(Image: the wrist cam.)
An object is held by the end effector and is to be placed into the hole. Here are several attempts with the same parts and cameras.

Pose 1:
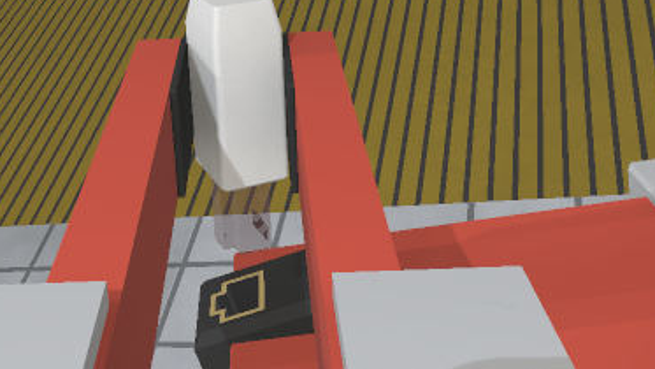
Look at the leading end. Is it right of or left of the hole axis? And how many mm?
right, 4.9 mm

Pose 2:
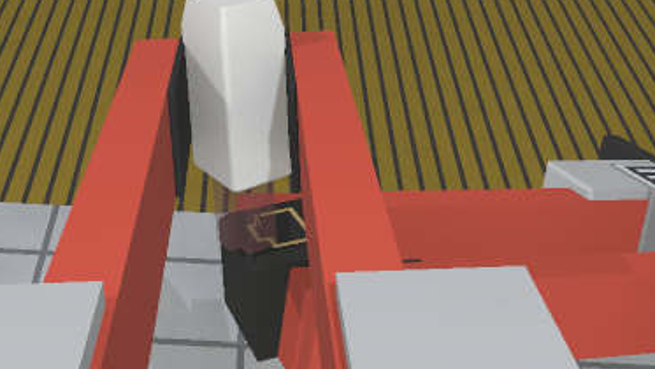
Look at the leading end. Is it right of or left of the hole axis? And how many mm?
left, 7.3 mm

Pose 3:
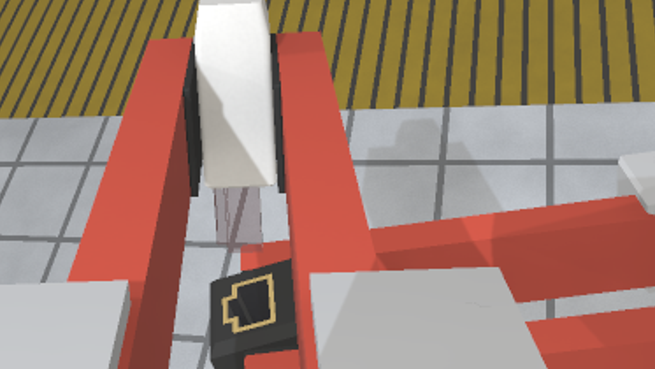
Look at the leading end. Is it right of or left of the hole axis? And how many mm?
right, 3.9 mm

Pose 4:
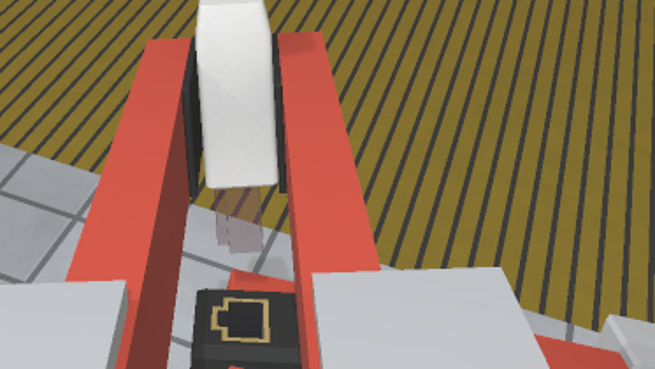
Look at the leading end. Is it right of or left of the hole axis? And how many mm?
left, 0.9 mm

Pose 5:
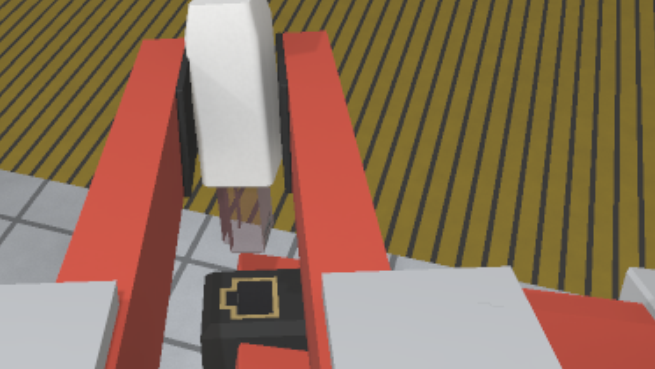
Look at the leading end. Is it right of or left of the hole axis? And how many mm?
right, 0.3 mm

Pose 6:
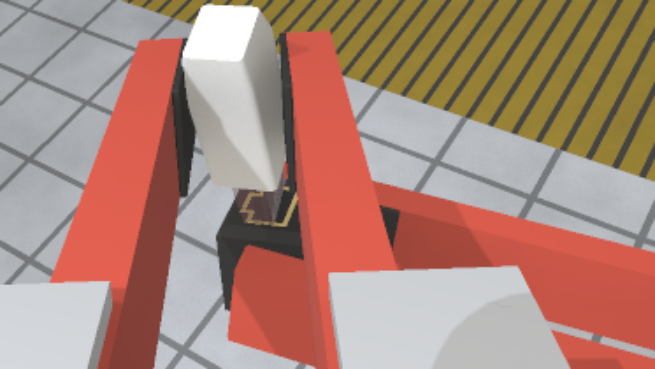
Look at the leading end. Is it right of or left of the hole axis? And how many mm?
left, 1.8 mm

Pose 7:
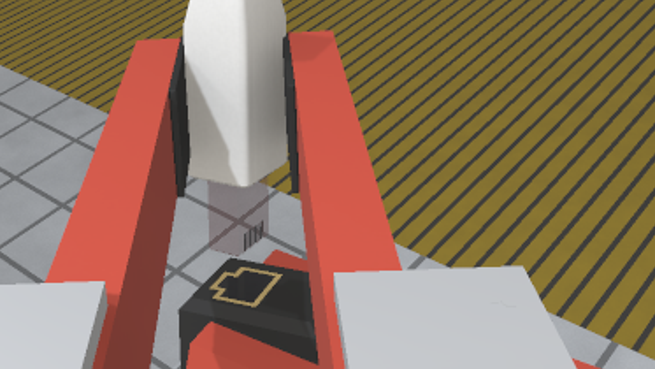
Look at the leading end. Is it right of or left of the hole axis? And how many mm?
left, 1.5 mm

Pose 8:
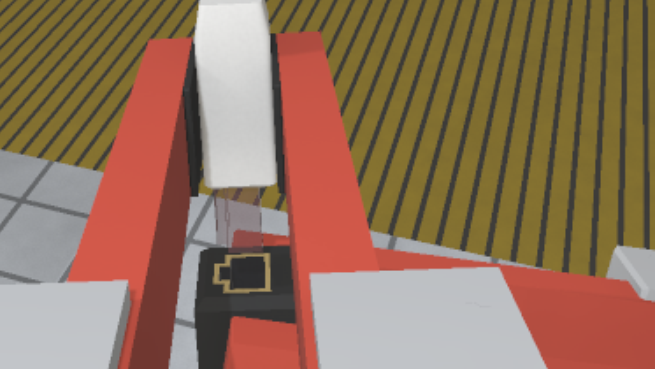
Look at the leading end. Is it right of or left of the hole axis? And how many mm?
0.0 mm
